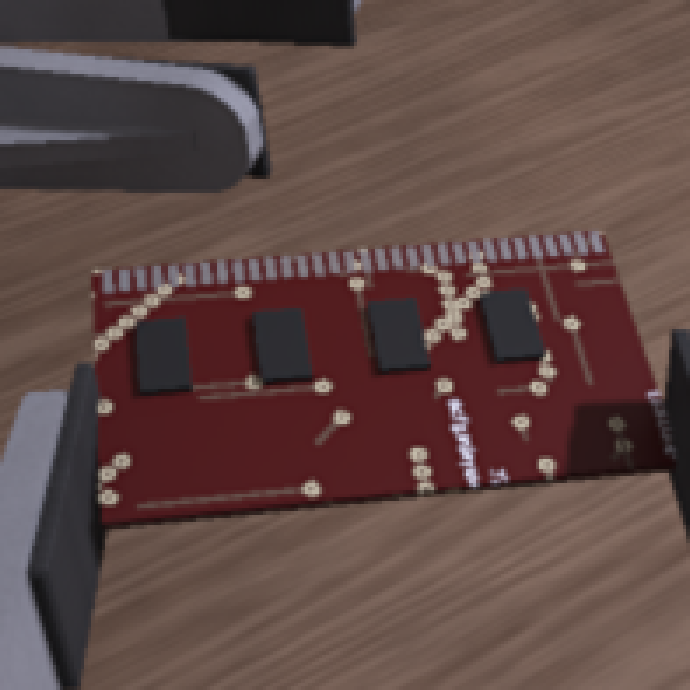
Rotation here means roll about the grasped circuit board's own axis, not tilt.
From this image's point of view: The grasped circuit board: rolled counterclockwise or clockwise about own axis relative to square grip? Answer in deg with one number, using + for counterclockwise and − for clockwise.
-5
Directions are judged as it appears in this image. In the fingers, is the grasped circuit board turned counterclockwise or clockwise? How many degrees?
5° clockwise
